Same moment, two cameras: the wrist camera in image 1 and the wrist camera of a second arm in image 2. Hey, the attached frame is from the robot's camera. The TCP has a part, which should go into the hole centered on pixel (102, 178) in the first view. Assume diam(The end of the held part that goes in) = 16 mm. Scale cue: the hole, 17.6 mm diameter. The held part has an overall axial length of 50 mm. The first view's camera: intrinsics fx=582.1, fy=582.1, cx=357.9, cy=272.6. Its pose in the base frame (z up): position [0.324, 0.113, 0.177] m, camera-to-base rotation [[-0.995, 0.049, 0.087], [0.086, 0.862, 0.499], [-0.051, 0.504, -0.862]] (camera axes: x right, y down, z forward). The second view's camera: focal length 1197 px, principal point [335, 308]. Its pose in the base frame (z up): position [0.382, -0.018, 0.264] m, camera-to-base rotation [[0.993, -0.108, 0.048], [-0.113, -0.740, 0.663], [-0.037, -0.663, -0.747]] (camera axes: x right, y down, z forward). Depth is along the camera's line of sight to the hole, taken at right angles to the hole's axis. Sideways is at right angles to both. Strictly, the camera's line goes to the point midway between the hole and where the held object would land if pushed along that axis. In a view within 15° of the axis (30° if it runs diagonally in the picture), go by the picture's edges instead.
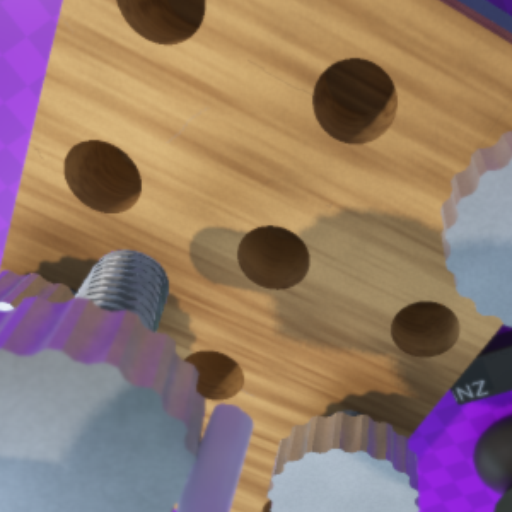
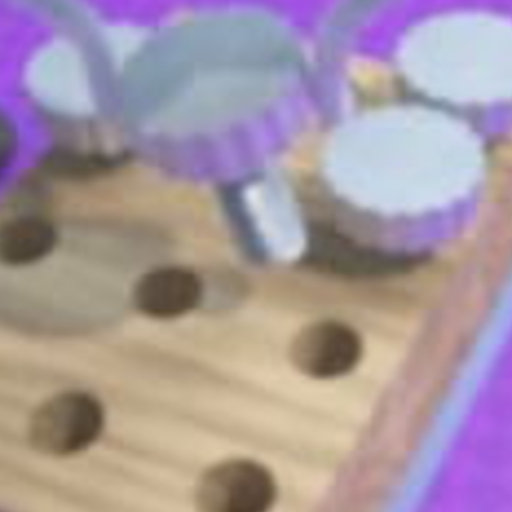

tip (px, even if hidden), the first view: [131, 281]
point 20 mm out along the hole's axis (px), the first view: [58, 215]
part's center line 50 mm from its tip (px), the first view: [50, 462]
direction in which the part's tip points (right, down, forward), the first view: [-0.12, -0.47, 0.87]
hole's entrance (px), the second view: [325, 349]
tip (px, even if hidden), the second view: [272, 244]
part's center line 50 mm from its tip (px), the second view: [207, 70]
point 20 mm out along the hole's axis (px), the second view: [322, 289]
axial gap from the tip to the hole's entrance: 18.9 mm
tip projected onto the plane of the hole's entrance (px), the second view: [278, 300]
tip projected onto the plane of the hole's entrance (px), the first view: [162, 240]

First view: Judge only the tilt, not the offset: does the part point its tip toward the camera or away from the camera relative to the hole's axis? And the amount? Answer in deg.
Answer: away, 8 degrees

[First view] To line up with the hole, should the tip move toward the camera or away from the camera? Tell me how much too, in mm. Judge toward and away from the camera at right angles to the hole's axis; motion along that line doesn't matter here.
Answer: toward, 2.7 mm

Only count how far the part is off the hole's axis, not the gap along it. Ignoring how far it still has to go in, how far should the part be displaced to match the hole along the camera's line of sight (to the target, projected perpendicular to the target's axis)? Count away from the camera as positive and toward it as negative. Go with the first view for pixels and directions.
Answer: -2.7 mm

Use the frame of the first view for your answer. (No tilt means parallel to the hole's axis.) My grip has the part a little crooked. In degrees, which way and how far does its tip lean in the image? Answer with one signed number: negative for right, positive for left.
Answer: 6°

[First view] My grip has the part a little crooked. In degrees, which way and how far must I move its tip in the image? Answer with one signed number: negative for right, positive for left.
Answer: -6°

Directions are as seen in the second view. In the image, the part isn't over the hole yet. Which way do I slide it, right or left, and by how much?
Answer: Right, 10.0 mm

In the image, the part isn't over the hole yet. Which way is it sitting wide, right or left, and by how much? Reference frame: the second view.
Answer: Left, 10.0 mm
